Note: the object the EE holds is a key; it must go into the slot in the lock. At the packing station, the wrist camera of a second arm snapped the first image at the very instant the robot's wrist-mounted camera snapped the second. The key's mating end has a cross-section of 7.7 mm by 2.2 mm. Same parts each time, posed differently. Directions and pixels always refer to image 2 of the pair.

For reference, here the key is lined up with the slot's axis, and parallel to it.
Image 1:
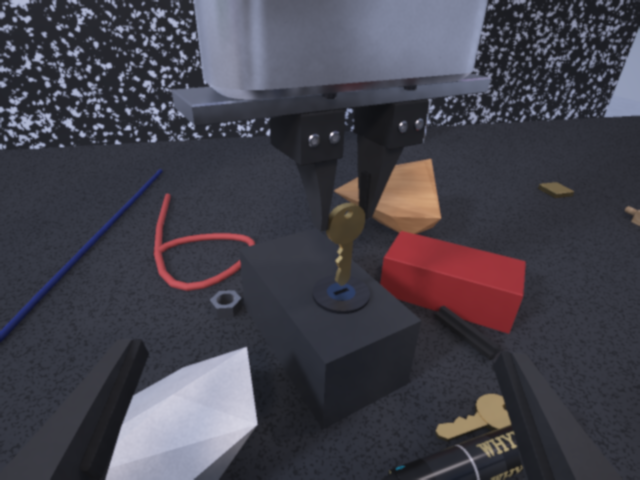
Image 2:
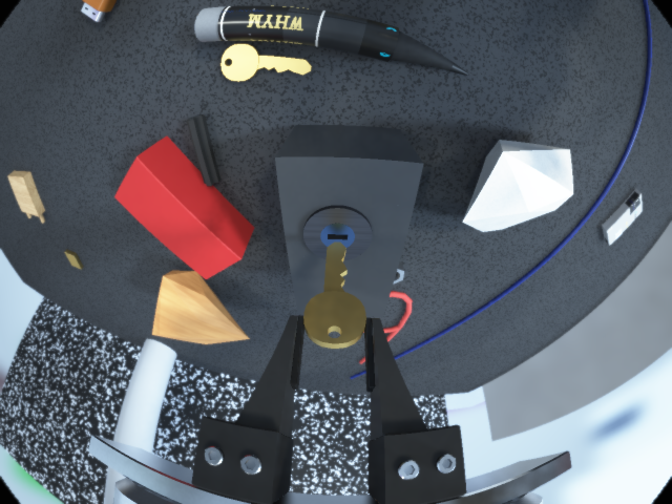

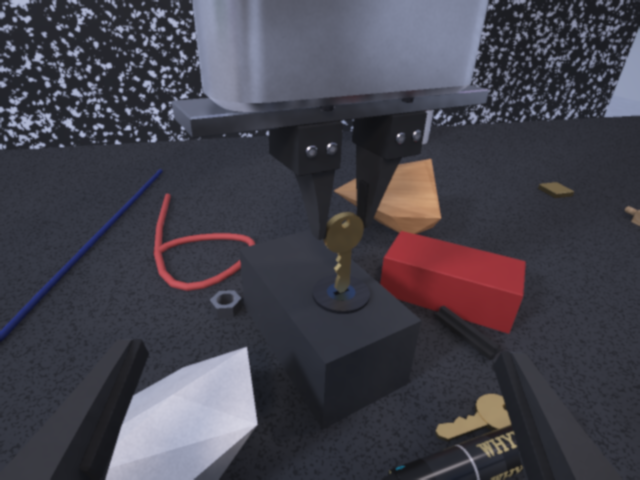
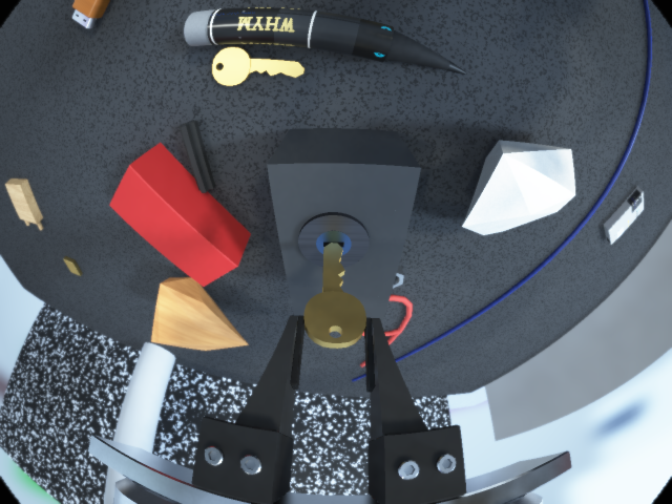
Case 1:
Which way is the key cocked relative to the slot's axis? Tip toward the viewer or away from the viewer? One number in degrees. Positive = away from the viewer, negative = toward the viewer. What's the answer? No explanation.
0.7
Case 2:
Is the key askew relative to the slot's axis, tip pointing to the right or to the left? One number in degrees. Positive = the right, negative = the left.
-2.0
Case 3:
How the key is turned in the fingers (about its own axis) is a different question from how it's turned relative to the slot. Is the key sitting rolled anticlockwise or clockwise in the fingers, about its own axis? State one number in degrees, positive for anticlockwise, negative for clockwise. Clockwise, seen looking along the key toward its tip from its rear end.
-3.4
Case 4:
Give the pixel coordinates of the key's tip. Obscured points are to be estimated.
(333, 245)
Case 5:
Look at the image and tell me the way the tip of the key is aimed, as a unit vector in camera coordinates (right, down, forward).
[-0.02, -0.68, 0.73]

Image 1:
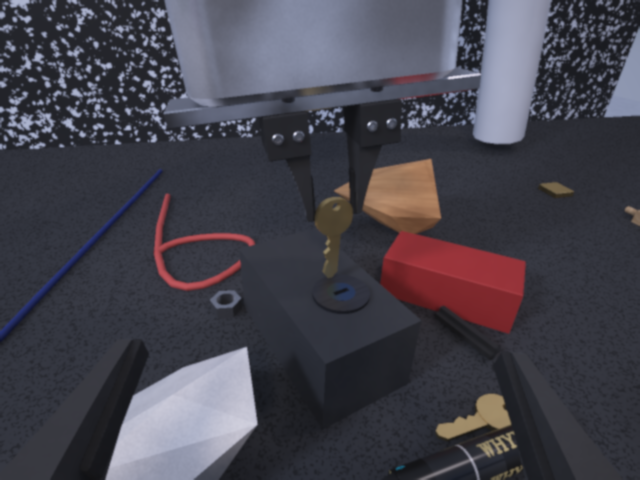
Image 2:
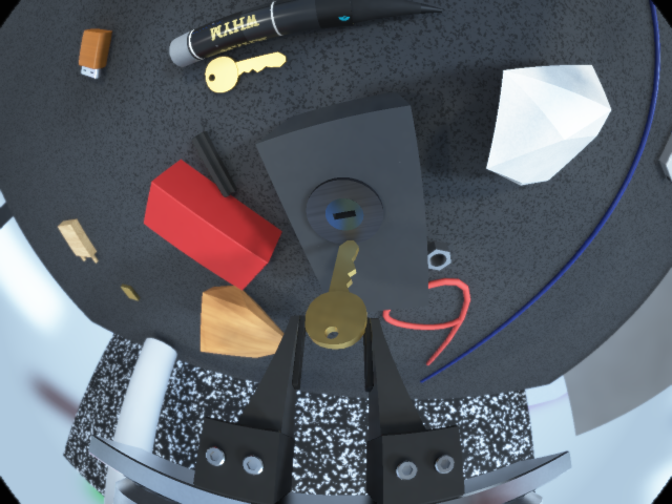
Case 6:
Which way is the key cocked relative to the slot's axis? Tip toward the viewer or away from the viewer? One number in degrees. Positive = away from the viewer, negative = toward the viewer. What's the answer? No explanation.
-4.0
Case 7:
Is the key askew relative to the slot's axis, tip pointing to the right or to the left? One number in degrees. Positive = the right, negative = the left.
2.7
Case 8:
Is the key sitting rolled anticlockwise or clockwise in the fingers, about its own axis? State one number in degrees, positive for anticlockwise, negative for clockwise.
11.6
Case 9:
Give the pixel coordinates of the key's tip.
(350, 242)
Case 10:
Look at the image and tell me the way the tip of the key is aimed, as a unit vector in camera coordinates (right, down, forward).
[0.17, -0.71, 0.68]

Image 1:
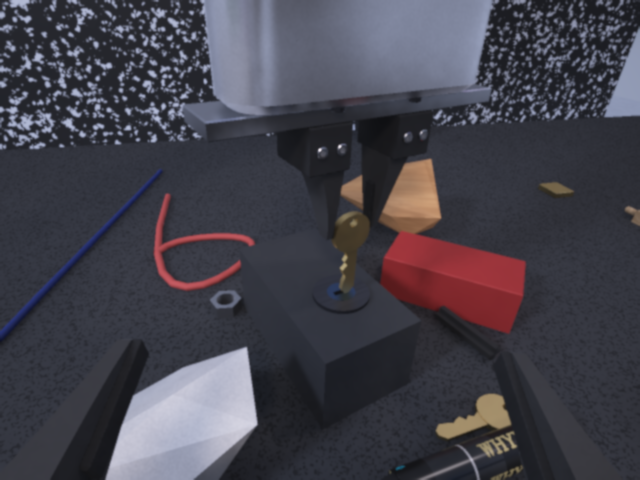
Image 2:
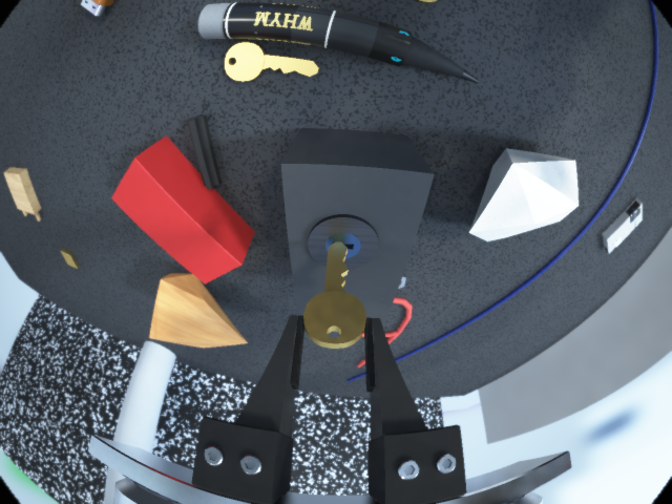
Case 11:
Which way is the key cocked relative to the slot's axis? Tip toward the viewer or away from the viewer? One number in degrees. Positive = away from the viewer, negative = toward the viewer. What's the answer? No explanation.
0.0
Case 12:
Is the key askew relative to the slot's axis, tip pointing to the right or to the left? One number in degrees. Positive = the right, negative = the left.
0.9
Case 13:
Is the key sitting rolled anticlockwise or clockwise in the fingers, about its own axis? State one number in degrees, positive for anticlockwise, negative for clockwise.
0.0
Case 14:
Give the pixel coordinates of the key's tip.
(338, 244)
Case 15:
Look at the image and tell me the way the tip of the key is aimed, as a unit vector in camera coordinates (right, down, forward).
[0.04, -0.69, 0.72]

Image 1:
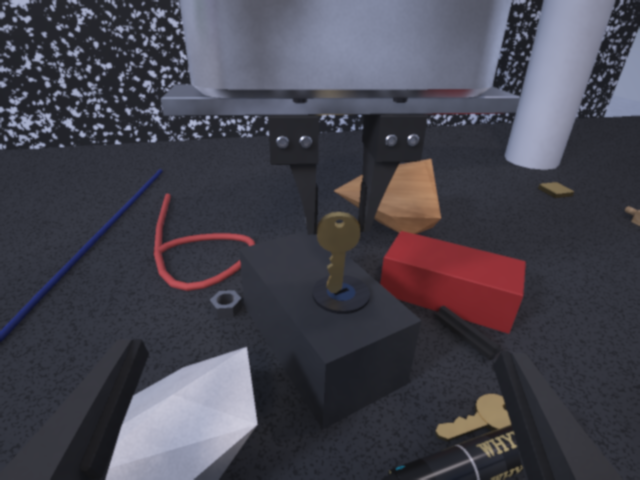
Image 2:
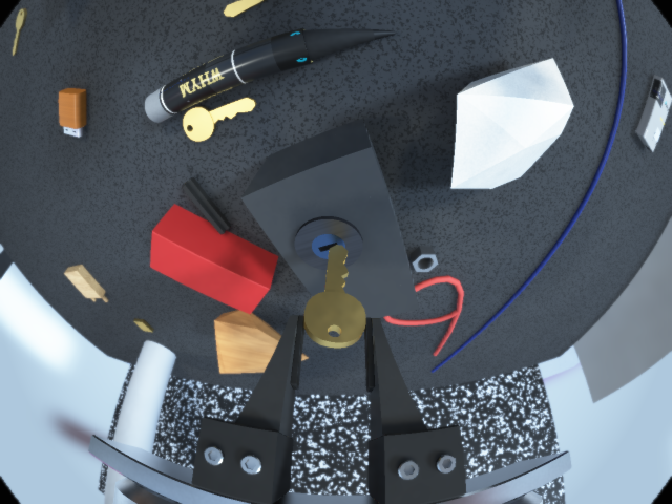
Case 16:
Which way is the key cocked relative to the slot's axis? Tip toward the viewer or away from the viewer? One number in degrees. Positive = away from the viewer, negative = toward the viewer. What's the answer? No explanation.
2.2
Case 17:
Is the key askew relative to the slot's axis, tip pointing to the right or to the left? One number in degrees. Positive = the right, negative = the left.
1.1
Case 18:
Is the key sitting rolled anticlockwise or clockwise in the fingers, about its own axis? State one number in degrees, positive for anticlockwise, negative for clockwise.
-6.7
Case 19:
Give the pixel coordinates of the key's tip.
(339, 247)
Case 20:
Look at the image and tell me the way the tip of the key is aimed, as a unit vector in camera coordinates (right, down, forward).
[0.05, -0.65, 0.76]
